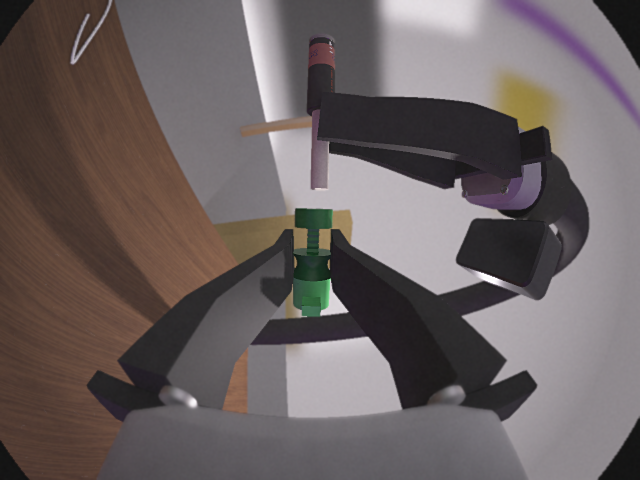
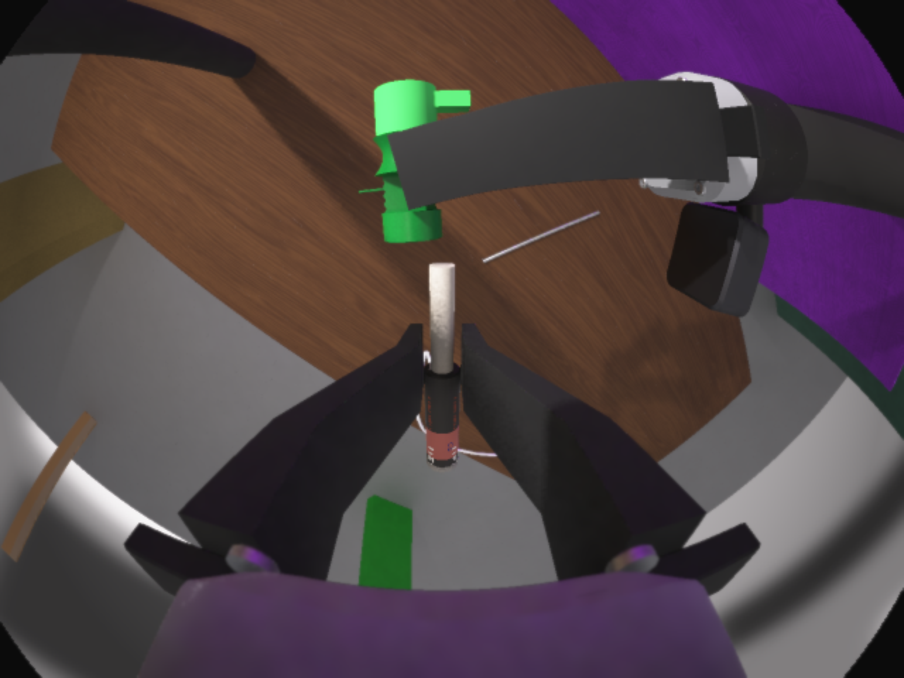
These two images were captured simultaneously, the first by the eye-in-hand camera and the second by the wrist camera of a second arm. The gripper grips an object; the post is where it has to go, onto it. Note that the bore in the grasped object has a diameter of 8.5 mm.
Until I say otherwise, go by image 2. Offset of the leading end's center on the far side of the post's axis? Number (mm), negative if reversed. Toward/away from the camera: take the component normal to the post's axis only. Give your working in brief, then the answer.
Image 2: leading end at (413, 238), post at (442, 265)
Image 1: leading end at (313, 208), post at (319, 189)
Let g be the gap along the axis, d the offset away from image 2's camera, and s the offset to the right in image 2
s ≈ -8.7 mm
In image 2 it looks 8.3 mm out along the axis: 0.98 g + 0.21 d + 0.01 s = 8.3
In image 1 it looks -2.4 mm across the axis (right is positive): -1.0 d = -2.4
Solving: g = 8.0 mm, d = 2.4 mm
=> 2.4

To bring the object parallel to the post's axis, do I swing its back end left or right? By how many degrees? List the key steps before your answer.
Leading end at (413, 238)
30 mm back along its center line: (407, 142)
If it were straight, that would be at (412, 142)
The difference has a component of 4.7 px left
At about 3.39 px/mm, that's 4.7 / 3.39 = 1.4 mm
Its back end leans asin(1.4 / 30) = 3° that way, so its leading end points right
=> Right, 3°

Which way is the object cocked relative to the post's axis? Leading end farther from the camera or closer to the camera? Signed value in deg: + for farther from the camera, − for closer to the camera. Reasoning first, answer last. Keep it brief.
If it were straight, the object would be seen about 83° from end-on
It's seen about 83° from end-on
Its back end leans 83 - 83 = 0°
=> 0
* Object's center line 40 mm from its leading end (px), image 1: (311, 290)
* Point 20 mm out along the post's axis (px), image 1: (318, 235)
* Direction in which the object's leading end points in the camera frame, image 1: [0.03, -0.99, -0.16]
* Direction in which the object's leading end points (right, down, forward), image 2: [0.05, 0.90, 0.43]
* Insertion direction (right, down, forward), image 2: [0.00, 0.90, 0.43]
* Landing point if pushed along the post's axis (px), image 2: (414, 264)
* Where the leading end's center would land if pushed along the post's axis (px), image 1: (314, 191)

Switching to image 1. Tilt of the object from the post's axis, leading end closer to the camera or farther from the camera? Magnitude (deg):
Closer, 3°

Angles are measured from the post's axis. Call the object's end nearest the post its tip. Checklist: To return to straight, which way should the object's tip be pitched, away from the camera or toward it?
The tip should be pitched 3° away from the camera.

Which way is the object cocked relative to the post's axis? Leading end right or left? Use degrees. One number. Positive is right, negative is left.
0
